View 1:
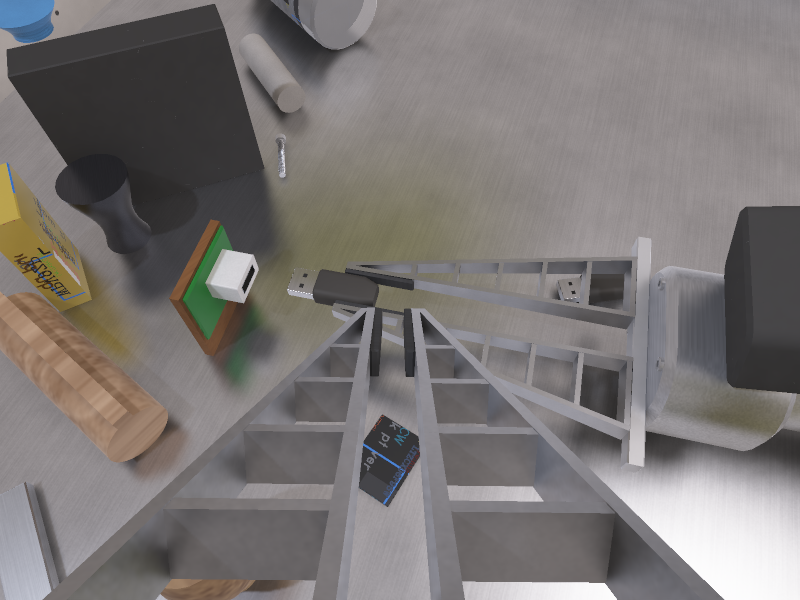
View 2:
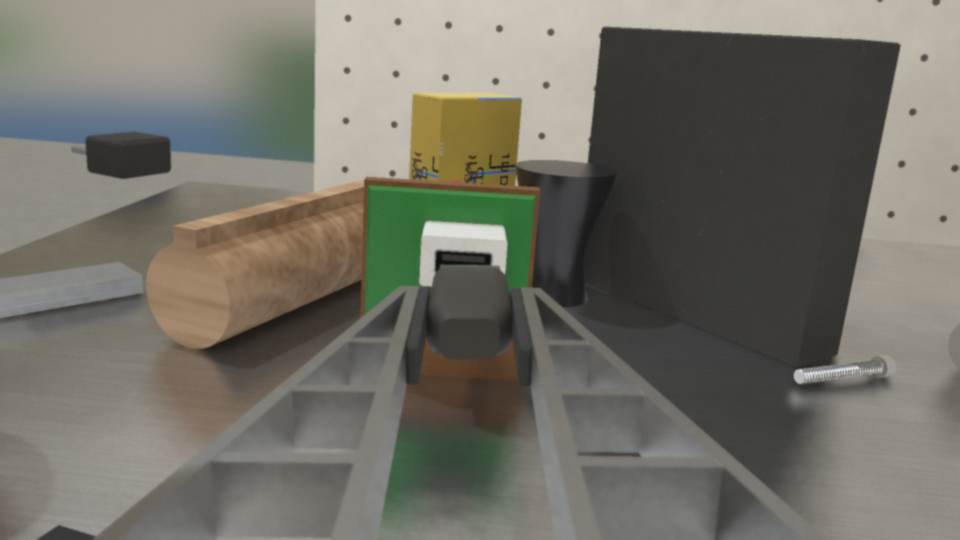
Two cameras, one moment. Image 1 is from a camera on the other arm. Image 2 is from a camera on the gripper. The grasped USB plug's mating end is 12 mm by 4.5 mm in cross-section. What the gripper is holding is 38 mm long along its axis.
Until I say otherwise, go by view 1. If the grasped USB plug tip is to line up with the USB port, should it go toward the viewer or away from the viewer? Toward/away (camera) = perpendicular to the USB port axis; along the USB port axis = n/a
away

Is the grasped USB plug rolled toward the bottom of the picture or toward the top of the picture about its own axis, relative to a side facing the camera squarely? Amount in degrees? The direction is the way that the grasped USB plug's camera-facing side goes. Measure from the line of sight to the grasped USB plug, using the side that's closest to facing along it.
29 deg up

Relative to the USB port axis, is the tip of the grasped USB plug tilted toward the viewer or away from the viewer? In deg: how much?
1 deg away
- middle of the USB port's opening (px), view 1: [248, 279]
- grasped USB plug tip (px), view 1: [292, 280]
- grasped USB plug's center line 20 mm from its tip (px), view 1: [335, 289]
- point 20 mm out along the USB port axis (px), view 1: [290, 287]
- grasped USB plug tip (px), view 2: [470, 275]
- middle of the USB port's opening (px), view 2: [463, 263]
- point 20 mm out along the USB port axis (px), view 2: [462, 289]
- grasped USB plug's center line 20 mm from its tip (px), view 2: [469, 304]
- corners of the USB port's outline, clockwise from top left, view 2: [435, 250], [491, 253], [490, 275], [434, 272]
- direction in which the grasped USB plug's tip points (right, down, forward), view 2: [-0.01, -0.26, 0.96]
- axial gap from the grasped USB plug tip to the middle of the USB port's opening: 21 mm
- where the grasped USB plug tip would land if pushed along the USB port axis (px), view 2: [470, 249]
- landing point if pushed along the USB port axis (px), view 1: [247, 272]
